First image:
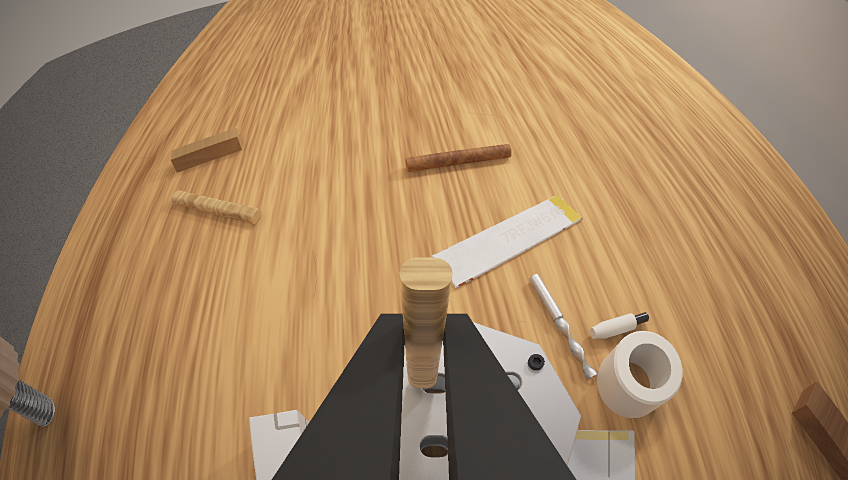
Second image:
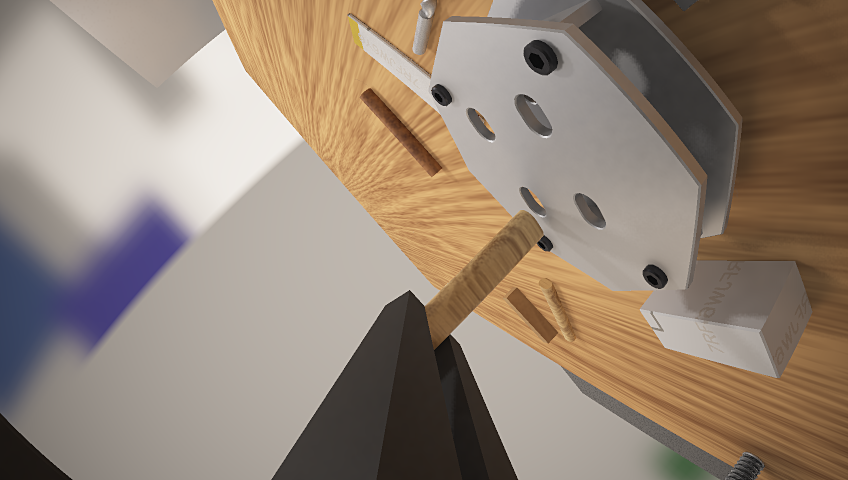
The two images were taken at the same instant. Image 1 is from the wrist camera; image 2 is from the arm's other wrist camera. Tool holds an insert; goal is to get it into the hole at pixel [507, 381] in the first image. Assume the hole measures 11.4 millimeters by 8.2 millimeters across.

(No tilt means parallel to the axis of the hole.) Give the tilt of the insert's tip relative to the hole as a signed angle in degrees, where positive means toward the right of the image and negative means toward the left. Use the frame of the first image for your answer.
-2°

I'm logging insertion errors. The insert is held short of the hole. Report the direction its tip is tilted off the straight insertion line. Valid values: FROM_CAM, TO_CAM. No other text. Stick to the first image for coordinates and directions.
FROM_CAM

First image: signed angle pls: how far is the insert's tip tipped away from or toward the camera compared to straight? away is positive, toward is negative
+4°

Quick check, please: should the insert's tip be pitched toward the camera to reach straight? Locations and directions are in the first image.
Yes

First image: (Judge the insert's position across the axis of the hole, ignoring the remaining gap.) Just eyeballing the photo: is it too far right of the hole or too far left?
It's too far left.
